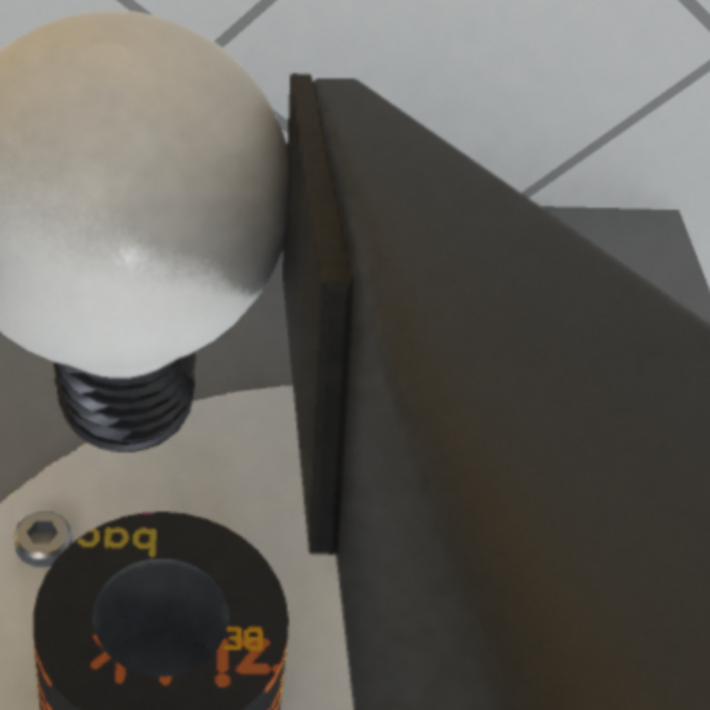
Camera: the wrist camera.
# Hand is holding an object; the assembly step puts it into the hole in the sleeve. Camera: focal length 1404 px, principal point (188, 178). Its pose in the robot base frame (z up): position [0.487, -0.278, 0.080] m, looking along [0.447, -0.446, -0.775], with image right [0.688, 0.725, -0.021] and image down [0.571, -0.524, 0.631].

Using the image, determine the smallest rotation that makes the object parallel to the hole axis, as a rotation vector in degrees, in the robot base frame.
[-7, -7, -1]
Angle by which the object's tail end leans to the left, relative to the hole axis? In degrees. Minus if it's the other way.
1
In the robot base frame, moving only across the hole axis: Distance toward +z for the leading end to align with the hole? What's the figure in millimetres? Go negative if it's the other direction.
6.8
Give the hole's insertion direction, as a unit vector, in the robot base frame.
[0.71, -0.70, 0.00]
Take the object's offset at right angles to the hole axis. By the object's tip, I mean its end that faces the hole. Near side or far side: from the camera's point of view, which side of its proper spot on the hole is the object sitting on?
Far side
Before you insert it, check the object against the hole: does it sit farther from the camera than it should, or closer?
Farther
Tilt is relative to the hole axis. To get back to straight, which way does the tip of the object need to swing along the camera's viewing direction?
Toward the camera
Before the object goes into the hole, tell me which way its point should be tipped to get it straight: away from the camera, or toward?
Toward
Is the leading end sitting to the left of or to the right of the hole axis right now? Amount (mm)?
left, 3.0 mm
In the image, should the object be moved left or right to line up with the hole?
Right
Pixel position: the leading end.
(126, 396)
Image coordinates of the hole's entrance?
(161, 615)
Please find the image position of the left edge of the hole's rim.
(93, 616)
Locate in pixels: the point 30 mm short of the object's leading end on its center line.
(112, 163)
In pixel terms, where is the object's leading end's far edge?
(126, 341)
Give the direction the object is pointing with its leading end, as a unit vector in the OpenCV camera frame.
[0.00, 0.66, 0.75]
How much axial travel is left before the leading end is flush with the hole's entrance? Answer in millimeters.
22.4 mm
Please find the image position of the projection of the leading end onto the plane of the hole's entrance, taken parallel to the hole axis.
(128, 553)
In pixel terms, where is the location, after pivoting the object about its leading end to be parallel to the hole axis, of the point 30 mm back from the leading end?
(122, 116)
